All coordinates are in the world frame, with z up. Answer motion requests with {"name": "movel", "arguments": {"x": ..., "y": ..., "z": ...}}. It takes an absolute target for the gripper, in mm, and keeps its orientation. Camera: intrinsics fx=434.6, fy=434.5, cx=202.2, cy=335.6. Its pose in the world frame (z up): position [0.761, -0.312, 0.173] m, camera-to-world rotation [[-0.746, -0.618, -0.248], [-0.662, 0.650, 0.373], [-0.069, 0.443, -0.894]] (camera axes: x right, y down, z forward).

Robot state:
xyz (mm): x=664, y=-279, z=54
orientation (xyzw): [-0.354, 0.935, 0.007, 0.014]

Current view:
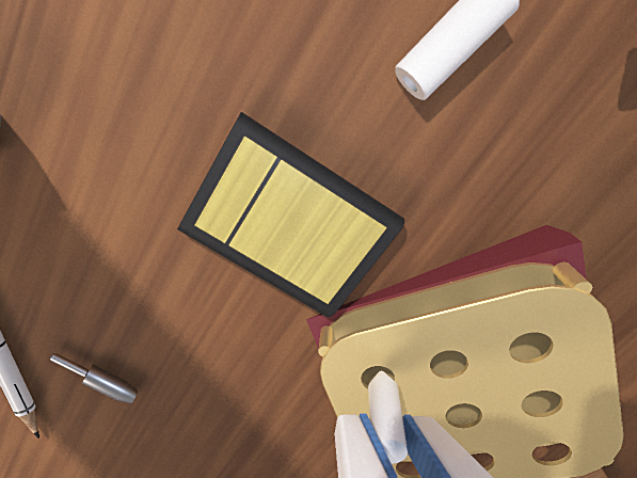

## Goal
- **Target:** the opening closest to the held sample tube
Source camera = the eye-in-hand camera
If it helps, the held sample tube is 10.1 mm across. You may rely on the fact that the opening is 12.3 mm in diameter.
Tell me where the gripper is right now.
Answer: x=664, y=-279, z=54
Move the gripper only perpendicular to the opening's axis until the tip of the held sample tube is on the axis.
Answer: {"name": "movel", "arguments": {"x": 662, "y": -276, "z": 53}}
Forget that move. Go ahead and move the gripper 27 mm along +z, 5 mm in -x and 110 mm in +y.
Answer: {"name": "movel", "arguments": {"x": 659, "y": -169, "z": 81}}
